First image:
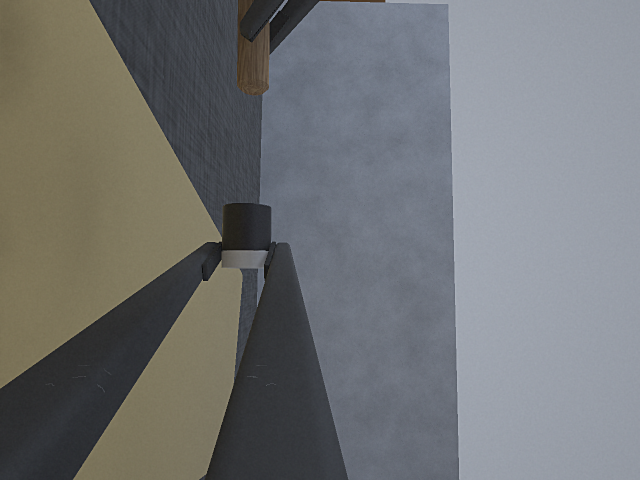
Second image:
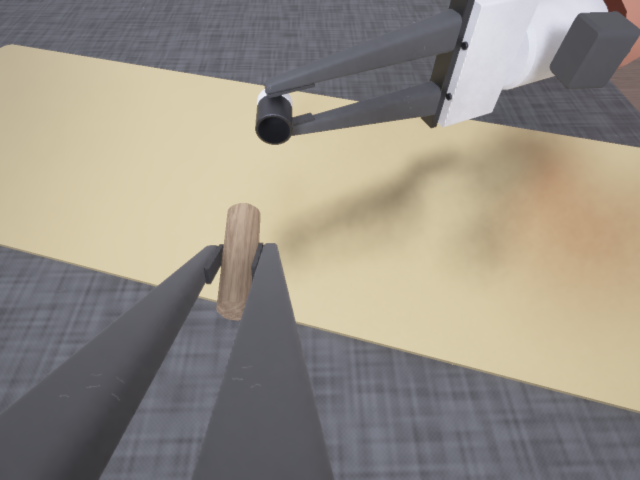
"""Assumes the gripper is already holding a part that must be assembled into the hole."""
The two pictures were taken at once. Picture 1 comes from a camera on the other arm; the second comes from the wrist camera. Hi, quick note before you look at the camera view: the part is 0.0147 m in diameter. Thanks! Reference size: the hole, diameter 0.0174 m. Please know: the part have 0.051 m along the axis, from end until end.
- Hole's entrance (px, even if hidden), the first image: (247, 206)
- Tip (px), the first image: (253, 90)
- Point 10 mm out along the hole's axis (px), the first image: (247, 183)
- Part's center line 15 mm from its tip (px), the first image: (253, 59)
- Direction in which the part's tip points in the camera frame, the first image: [0.00, 1.00, -0.07]
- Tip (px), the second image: (244, 210)
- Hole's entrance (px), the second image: (274, 130)
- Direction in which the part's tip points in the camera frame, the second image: [-0.05, -0.81, 0.59]
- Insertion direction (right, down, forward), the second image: [-0.05, -0.80, 0.60]
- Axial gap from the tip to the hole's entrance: 56.6 mm
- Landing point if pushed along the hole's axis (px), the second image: (251, 131)
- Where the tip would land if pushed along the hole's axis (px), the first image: (250, 210)

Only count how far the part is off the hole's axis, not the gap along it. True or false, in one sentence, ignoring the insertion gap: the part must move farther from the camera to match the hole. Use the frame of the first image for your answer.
False, it must not move farther from the camera.

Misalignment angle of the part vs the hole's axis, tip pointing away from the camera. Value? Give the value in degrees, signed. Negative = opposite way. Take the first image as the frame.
0.2

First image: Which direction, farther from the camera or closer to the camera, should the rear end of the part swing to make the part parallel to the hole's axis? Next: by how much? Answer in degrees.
0.2° farther

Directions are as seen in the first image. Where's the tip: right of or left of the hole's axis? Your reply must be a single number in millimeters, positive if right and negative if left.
1.5

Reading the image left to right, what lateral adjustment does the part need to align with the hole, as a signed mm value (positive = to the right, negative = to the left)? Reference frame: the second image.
+11.9 mm

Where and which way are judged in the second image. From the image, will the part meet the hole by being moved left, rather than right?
No
